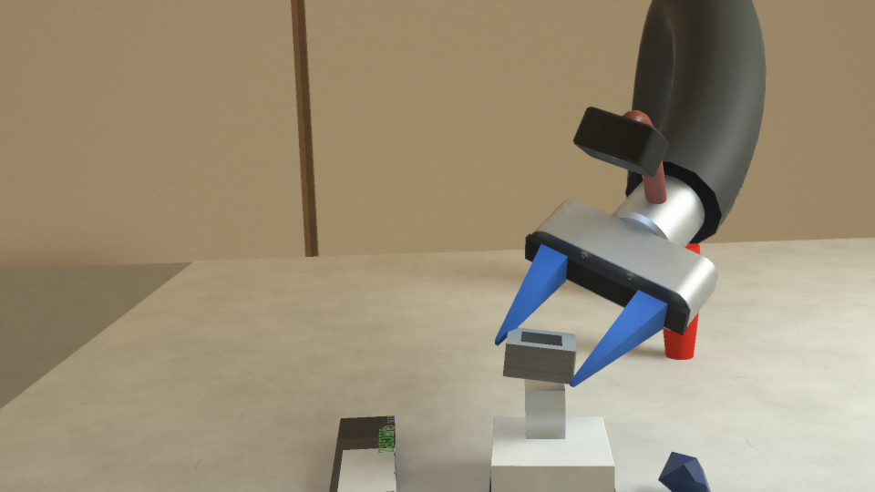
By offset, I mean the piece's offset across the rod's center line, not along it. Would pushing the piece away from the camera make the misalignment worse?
No
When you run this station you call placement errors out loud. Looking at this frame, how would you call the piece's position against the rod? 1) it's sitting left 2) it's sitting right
1
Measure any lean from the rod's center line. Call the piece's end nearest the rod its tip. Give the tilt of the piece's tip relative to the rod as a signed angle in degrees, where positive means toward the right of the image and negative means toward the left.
-7°
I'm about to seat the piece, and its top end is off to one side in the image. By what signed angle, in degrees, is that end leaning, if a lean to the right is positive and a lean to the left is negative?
7°
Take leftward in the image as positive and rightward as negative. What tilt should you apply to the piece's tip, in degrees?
-7°
